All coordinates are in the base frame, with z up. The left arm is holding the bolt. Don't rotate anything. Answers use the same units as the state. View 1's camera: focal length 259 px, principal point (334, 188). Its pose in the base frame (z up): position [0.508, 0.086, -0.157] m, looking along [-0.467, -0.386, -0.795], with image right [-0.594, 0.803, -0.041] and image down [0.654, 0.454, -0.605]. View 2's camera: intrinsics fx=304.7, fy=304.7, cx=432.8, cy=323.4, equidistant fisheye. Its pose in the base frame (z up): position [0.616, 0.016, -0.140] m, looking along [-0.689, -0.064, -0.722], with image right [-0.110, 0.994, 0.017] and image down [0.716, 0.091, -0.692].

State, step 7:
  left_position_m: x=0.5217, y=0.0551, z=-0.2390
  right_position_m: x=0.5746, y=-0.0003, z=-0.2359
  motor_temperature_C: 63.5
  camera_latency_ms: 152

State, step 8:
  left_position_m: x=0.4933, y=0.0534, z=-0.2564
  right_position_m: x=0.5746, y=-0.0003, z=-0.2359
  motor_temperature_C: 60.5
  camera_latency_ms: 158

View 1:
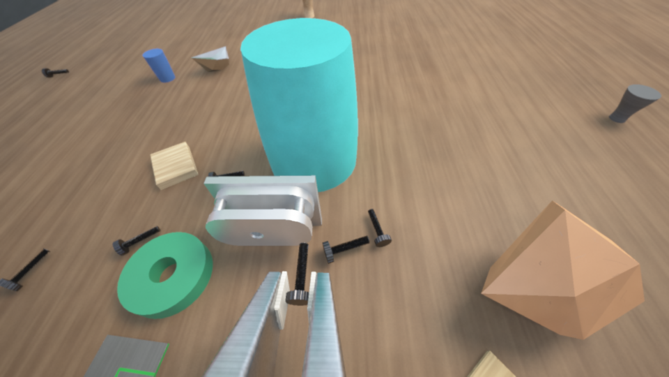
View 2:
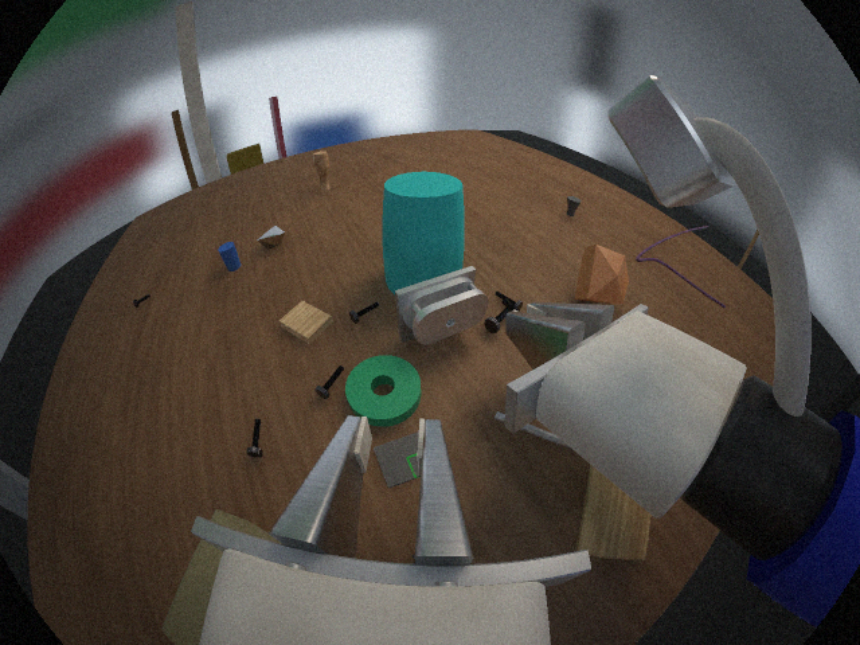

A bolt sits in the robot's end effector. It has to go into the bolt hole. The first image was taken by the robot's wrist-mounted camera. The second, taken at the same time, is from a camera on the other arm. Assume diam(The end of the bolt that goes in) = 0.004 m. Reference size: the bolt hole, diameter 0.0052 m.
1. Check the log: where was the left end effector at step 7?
x=0.5217, y=0.0551, z=-0.2390
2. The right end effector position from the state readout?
x=0.5746, y=-0.0003, z=-0.2359
